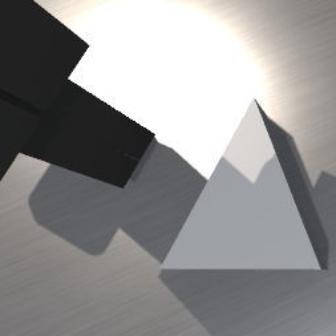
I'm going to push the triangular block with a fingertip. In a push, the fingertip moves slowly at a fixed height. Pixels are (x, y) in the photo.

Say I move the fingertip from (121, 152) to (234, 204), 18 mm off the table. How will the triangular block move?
It slides along with almost no turn.
